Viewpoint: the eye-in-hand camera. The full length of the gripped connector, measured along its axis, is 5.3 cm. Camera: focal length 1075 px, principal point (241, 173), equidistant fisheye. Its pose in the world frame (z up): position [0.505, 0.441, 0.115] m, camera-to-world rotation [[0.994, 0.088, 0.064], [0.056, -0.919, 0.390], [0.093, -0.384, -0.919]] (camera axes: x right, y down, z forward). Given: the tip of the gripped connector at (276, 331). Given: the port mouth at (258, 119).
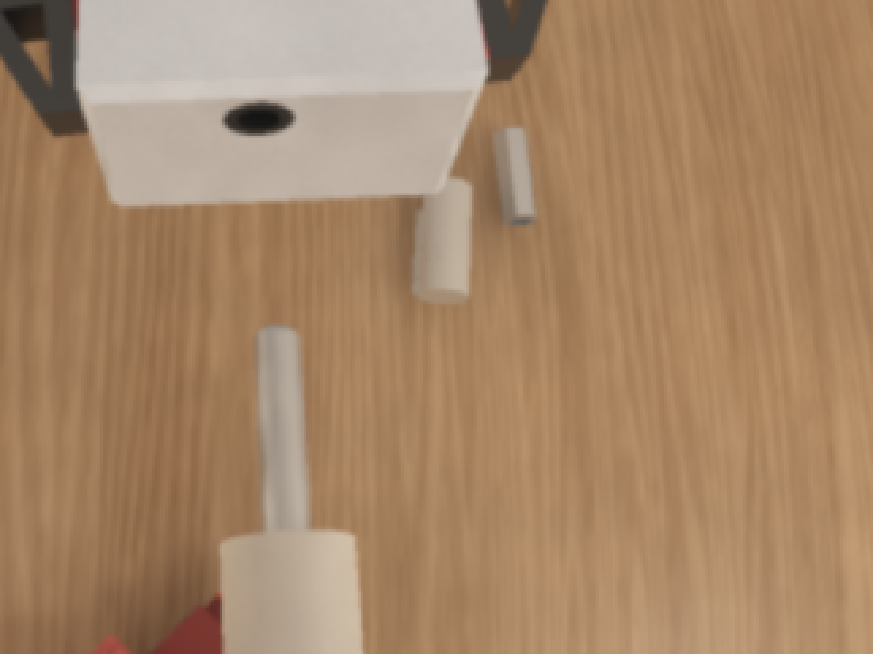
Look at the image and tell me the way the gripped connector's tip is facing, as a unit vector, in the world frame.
[-0.08, 0.99, -0.12]
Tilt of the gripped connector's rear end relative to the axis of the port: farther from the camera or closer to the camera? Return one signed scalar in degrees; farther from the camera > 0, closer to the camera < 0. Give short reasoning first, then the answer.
If it were straight, the gripped connector would be seen about 74° from end-on
It's seen about 69° from end-on
Its rear end leans 74 - 69 = 5° closer to the camera, so its tip points farther from the camera
So: -5
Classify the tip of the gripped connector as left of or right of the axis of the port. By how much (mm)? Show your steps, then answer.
Tip at (276, 331), port at (258, 119)
Gap along the axis ≈ 23.4 mm
Pushed straight in, it lands at (263, 87)
Its miss has a component of 6.4 px right
Scale that way ≈ 10.47 px/mm
Offset = 6.4 / 10.47 = 0.6 mm
So: Right, 0.6 mm
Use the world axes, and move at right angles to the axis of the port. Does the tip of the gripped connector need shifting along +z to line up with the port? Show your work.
Move right ≈ -0.6 mm, along [0.99, 0.09, 0.13]
Move farther from the camera ≈ 6.4 mm, along [0.13, -0.02, -0.99]
z: -0.6 × 0.13 + 6.4 × -0.99 = -6.4 mm
So: No
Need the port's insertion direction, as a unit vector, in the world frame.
[-0.09, 1.00, -0.03]
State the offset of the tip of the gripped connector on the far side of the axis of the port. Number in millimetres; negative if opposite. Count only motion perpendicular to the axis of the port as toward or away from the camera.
-6.4
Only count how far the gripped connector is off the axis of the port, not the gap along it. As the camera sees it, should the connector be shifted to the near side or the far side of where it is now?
the far side
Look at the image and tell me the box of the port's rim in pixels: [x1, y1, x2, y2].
[236, 108, 281, 129]
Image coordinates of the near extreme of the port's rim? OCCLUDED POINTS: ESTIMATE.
(258, 108)
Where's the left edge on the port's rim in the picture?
(236, 120)
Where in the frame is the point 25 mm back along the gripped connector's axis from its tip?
(292, 629)
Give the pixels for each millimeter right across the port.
10.2
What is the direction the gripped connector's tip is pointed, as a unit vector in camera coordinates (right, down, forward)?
[-0.04, -0.87, 0.49]
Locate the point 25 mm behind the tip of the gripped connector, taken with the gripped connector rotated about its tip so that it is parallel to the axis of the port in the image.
(290, 630)
